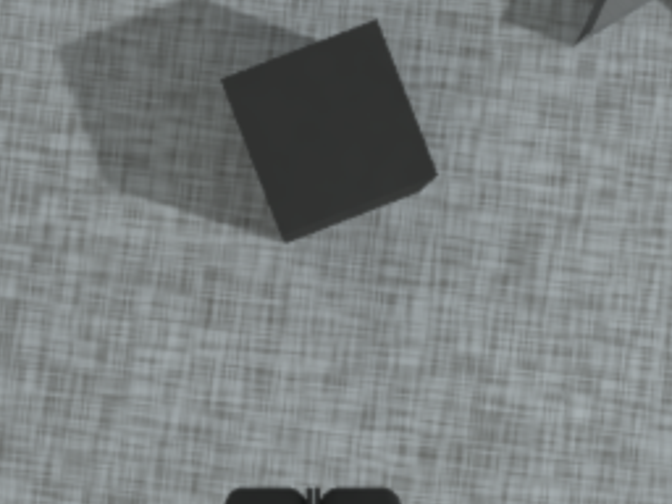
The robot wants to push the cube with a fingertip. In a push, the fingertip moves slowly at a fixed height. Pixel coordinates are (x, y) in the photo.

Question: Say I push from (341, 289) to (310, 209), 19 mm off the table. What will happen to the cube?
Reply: It slides, and turns clockwise by about 20° (seen from above).
